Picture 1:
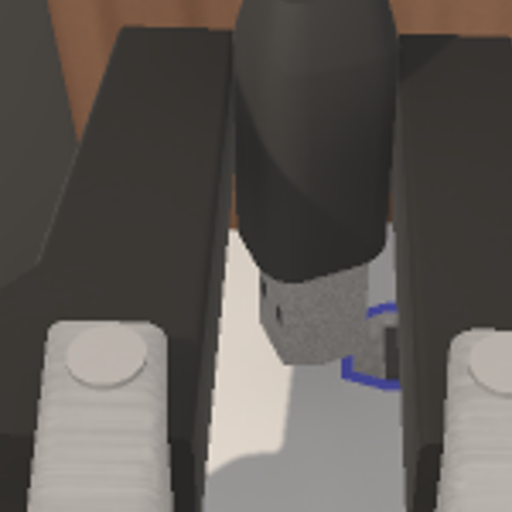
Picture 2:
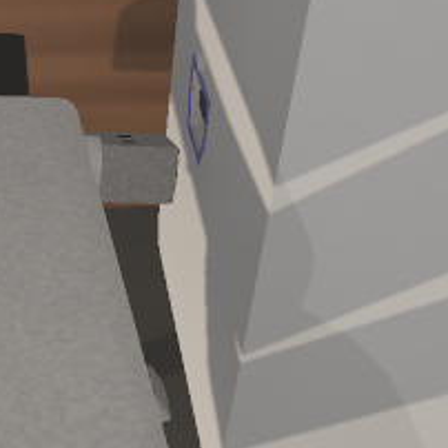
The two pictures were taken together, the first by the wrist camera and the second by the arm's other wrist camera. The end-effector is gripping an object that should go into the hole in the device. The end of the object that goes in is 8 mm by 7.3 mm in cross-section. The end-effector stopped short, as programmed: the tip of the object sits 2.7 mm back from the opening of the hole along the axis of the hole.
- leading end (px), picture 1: x=308, y=334
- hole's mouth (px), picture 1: x=396, y=345
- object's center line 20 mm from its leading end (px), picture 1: x=313, y=165
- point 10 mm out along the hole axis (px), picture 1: x=392, y=266
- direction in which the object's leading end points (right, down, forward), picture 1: [-0.03, 0.78, 0.62]
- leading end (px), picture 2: x=170, y=169
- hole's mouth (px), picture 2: x=197, y=112
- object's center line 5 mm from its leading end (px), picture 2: x=130, y=168
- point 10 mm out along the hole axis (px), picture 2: x=112, y=115
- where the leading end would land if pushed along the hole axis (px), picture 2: x=192, y=168
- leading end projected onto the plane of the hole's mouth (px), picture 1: x=311, y=355
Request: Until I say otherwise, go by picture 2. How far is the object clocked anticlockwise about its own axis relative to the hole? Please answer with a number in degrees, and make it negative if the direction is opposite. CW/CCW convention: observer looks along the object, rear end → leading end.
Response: 24
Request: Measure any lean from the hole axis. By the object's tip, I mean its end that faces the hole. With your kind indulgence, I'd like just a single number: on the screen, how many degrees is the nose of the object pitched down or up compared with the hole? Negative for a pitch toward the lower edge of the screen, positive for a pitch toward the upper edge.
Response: -4°
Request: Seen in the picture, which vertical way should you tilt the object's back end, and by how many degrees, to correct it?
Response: Down, 4°
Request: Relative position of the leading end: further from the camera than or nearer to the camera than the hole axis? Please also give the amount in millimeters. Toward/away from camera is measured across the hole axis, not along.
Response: 4.0 mm further
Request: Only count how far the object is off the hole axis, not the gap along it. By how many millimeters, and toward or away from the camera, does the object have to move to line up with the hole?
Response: 4.0 mm toward the camera.
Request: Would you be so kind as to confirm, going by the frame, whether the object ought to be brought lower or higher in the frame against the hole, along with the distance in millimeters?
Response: Higher, 6.8 mm
